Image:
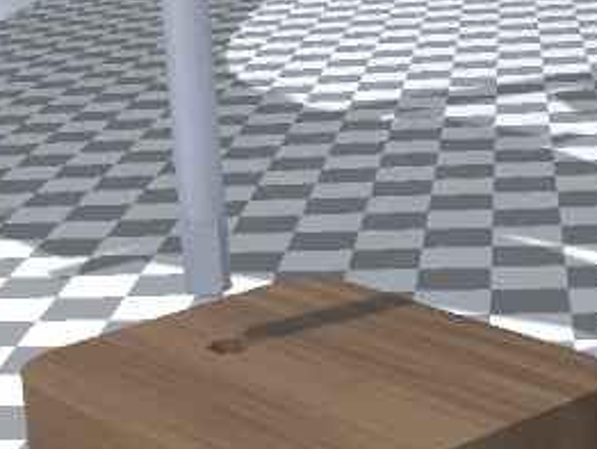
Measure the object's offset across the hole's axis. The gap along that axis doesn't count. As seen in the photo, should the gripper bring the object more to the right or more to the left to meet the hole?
It should bring it more to the right.
